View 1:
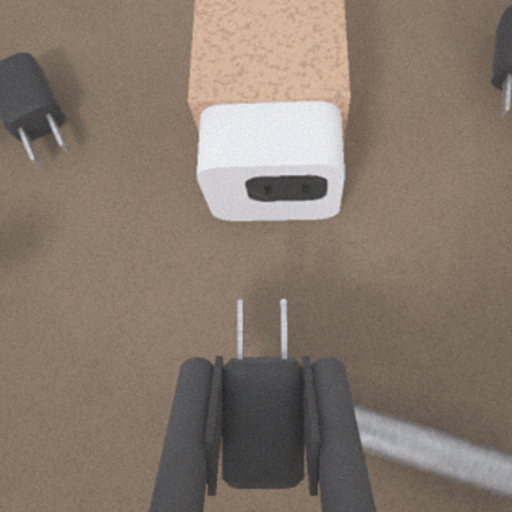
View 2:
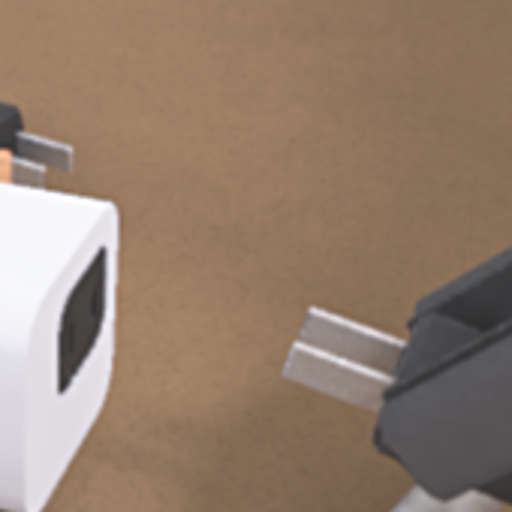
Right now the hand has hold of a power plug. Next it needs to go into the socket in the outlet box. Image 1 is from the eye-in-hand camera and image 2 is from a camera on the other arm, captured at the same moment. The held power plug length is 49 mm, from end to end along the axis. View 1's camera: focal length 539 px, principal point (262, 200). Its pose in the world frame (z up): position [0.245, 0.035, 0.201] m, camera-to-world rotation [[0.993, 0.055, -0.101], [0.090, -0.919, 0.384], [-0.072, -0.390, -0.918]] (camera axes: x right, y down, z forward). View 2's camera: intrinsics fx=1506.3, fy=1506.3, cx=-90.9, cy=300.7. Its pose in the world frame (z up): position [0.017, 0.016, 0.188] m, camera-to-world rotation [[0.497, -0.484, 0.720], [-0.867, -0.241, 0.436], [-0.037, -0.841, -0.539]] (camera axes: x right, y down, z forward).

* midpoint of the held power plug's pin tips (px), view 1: (262, 299)
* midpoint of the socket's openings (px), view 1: (286, 189)
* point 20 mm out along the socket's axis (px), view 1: (287, 244)
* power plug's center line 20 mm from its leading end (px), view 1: (262, 369)
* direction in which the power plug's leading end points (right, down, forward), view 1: [-0.01, -0.98, 0.20]
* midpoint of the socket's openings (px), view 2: (83, 320)
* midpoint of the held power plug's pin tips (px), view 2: (296, 340)
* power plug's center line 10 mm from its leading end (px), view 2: (353, 362)
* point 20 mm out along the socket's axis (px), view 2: (187, 343)
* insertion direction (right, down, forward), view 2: [-0.91, -0.20, 0.37]
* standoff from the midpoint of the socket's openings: 40 mm
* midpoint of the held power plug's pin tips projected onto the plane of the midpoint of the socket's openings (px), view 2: (70, 293)
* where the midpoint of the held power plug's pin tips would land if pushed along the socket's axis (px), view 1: (262, 177)
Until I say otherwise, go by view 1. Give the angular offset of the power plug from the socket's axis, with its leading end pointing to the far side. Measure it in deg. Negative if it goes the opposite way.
-11
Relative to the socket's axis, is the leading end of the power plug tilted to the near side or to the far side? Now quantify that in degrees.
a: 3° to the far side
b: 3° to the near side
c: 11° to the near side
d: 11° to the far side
c
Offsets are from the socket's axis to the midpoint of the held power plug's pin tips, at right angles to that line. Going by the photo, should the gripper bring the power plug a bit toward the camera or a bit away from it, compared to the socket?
A bit away from the camera, 10 mm.
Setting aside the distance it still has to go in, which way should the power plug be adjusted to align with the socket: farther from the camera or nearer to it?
Farther
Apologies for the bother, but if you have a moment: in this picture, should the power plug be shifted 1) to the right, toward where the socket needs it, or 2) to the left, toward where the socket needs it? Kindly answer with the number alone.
1
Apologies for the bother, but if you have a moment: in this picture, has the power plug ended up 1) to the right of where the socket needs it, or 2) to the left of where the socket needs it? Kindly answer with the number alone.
2
